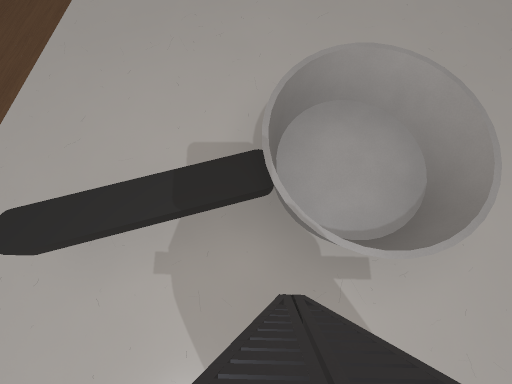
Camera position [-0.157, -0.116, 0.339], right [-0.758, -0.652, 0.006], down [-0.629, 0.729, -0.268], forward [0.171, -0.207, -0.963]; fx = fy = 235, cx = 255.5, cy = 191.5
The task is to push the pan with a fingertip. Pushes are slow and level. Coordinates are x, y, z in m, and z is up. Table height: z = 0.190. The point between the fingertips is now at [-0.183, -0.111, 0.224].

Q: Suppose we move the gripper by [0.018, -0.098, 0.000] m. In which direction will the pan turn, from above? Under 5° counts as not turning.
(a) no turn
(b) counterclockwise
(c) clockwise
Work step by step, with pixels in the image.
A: The push goes from [291, 305] to [377, 133].
In the image, it goes mostly up.
The center of mass is at [339, 161]. Projected to the push's height, it's at [351, 147].
The push's line passes right of the center of mass.
Pushing up, right of the center of mass, turns it counterclockwise.
Answer: b

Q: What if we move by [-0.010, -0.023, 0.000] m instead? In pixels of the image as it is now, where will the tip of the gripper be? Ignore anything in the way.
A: [340, 279]

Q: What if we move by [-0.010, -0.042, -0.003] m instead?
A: [360, 248]
